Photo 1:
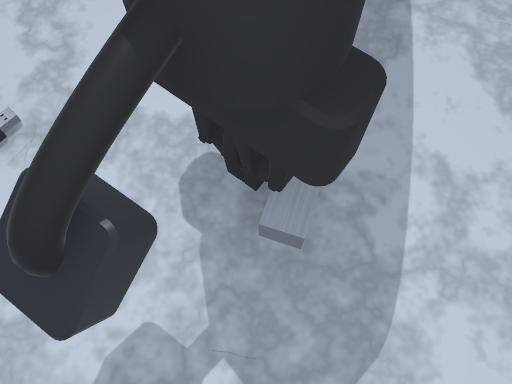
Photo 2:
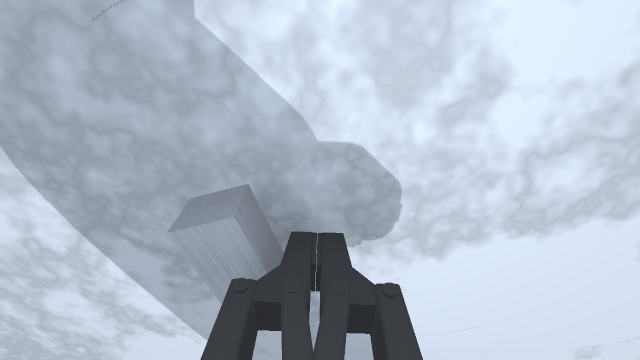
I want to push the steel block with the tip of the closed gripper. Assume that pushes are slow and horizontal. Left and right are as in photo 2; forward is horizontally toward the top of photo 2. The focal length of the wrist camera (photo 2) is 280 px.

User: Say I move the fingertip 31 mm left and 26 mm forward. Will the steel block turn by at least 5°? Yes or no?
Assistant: Yes

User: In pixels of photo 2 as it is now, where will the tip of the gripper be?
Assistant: [226, 191]

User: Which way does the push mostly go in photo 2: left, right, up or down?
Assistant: left
